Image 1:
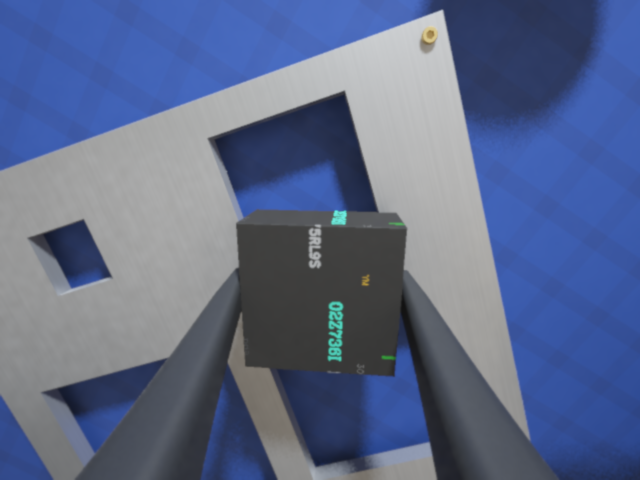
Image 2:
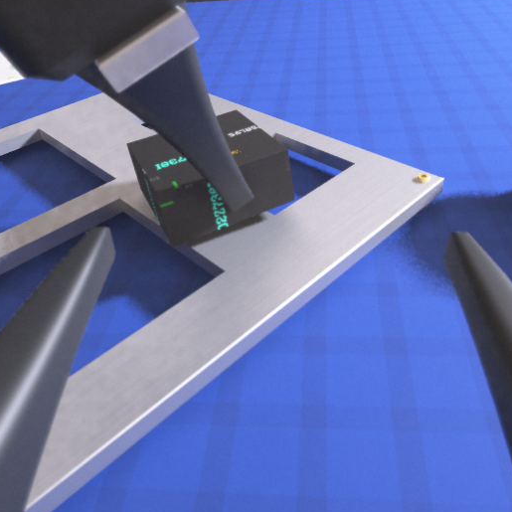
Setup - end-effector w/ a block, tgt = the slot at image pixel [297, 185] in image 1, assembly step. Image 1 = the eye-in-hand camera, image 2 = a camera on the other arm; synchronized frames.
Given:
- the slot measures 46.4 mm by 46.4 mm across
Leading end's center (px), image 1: (324, 275)
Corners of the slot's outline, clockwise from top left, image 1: (207, 138), (345, 90), (384, 231), (256, 268)
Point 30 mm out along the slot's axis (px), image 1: (284, 194)
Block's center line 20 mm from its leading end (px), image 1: (319, 302)
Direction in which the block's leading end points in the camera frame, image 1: [0.09, -0.27, 0.96]
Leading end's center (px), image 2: (213, 195)
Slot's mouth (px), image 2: (275, 168)
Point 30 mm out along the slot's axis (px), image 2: (269, 100)
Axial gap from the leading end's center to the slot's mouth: 3.2 mm
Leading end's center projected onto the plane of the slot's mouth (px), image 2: (214, 202)
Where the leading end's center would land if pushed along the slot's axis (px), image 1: (324, 272)
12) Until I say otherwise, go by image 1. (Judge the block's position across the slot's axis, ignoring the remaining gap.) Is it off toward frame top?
No
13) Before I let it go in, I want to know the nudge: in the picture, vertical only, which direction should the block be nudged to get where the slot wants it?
Up
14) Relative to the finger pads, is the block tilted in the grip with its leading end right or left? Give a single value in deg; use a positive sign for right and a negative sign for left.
5
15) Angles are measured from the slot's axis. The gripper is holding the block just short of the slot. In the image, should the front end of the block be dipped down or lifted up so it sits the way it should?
down
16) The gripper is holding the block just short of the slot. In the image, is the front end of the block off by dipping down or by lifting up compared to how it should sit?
up
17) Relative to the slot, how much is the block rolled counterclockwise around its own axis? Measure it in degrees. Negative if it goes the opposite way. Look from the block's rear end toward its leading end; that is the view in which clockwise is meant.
-18
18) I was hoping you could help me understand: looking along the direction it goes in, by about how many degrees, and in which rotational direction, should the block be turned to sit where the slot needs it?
18° counterclockwise
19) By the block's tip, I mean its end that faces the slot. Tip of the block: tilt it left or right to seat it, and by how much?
Left by 3°
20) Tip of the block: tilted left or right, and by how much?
Right by 3°
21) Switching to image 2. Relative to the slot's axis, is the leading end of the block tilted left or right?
Right
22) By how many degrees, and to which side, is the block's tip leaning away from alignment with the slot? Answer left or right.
3 degrees, right
